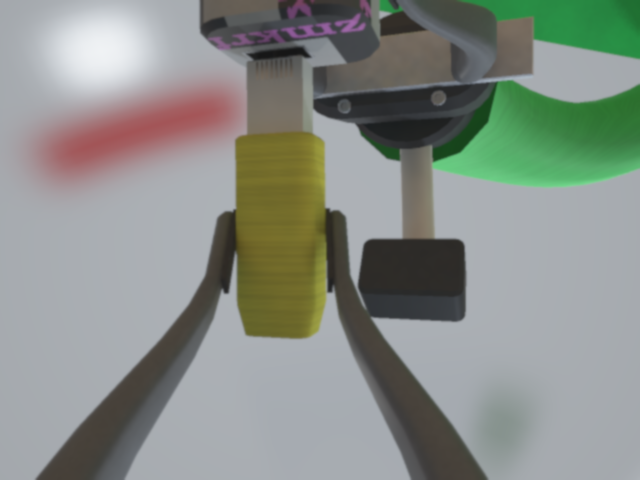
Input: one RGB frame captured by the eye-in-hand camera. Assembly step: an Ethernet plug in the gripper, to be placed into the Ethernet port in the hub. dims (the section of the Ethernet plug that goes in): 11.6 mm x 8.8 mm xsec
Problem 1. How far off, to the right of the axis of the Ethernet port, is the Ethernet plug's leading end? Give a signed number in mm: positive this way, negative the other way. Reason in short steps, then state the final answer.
Leading end at (279, 63), Ethernet port at (279, 55)
Gap along the axis ≈ 1.5 mm
Pushed straight in, it lands at (279, 55)
Its miss has a component of 0.6 px to the right
Scale that way ≈ 5.02 px/mm
Offset = 0.6 / 5.02 = 0.1 mm
So: 0.1

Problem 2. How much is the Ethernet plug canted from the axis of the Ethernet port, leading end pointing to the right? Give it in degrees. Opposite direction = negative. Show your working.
Leading end at (279, 63)
50 mm back along its center line: (282, 312)
If it were straight, that would be at (283, 312)
The difference has a component of 0.8 px to the left
At about 4.99 px/mm, that's 0.8 / 4.99 = 0.2 mm
Its rear end leans asin(0.2 / 50) = 0° that way
So: 0

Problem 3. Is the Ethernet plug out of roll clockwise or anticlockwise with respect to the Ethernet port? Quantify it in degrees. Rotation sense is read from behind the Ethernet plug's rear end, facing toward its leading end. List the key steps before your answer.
Across its leading end, its midline runs from (253, 65) to (307, 60)
Matched to the Ethernet port, that would run from (253, 65) to (307, 60)
So it's rolled about 0°
So: 0°
